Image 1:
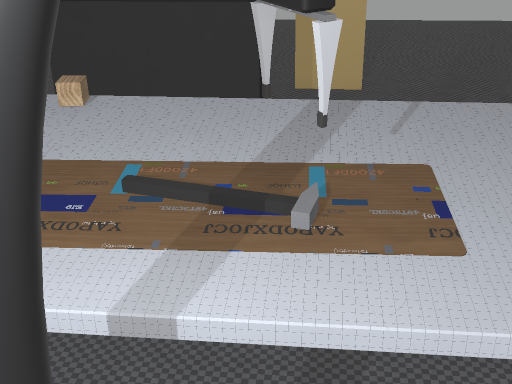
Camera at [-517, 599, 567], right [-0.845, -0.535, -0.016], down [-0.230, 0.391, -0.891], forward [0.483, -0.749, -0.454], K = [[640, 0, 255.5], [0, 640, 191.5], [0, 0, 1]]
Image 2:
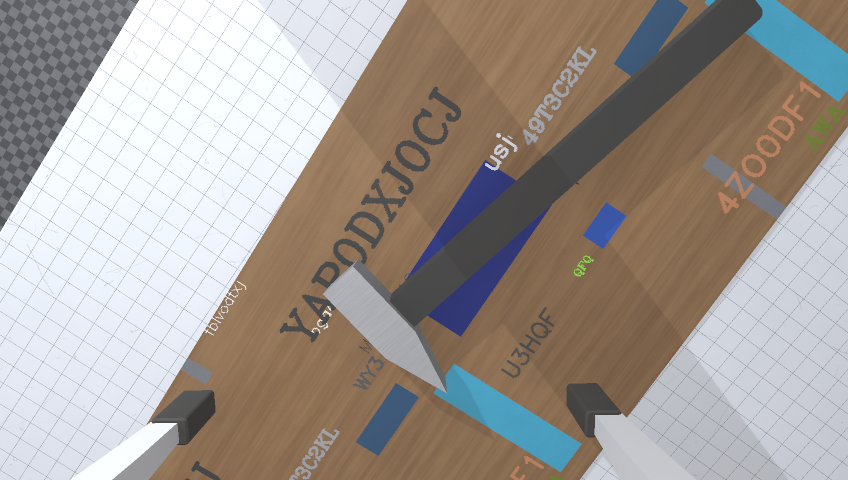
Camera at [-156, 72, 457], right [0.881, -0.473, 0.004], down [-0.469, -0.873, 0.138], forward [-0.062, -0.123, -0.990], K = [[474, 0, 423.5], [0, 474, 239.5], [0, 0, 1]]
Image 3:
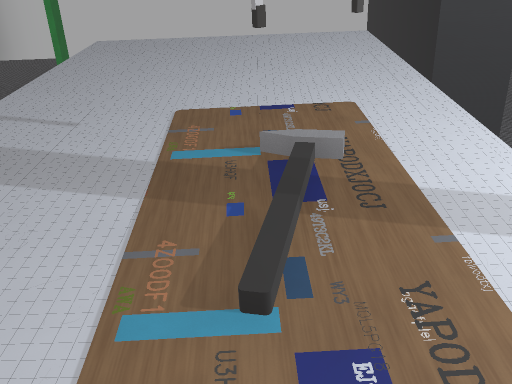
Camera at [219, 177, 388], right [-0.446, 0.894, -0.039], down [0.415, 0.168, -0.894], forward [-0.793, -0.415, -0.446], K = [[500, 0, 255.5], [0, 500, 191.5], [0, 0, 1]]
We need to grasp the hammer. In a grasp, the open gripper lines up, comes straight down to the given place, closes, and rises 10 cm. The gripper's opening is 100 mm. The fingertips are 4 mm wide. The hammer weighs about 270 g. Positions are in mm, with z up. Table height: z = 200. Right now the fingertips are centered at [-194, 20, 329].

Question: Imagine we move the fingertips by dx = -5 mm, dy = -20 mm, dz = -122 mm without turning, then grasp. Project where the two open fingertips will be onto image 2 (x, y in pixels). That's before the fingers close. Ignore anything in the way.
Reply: [323, 329] and [506, 325]

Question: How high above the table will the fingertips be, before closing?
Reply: 7 mm

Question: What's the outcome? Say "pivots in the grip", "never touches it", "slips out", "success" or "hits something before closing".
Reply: success
